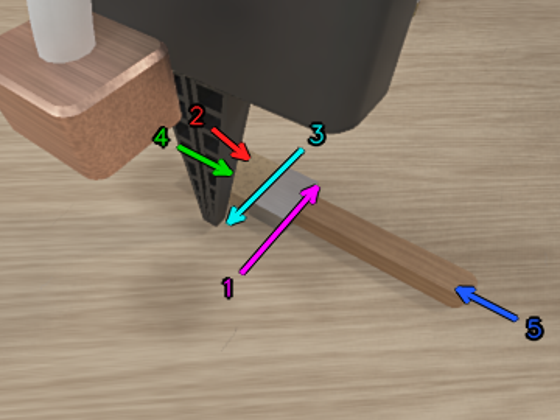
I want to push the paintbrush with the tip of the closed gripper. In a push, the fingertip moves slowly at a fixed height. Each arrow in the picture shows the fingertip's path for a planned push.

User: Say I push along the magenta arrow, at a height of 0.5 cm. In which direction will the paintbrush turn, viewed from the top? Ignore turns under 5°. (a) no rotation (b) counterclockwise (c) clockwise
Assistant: c
